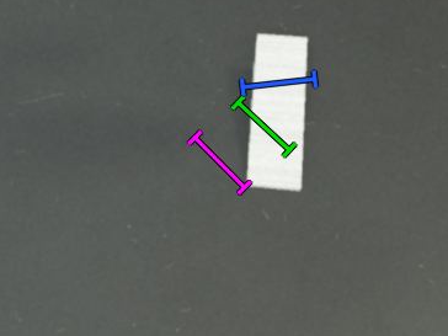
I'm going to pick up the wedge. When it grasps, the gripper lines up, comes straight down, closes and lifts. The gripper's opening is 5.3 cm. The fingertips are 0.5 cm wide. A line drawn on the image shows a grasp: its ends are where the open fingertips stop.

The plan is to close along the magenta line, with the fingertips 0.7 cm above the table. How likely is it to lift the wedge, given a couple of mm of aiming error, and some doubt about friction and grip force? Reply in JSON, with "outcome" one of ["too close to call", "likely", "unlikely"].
{"outcome": "unlikely"}
